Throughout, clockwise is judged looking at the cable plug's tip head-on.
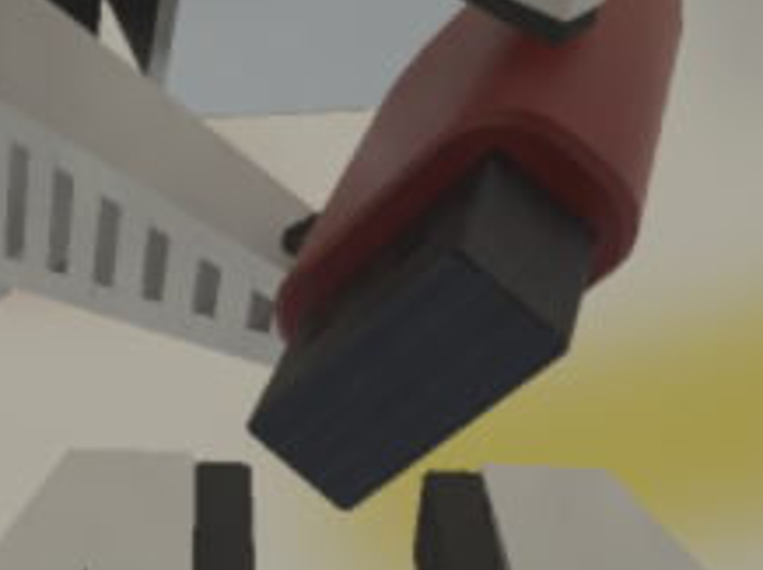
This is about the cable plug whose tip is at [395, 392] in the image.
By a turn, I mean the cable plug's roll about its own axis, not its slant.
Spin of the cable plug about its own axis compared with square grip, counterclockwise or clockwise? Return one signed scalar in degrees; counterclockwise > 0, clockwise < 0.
-28
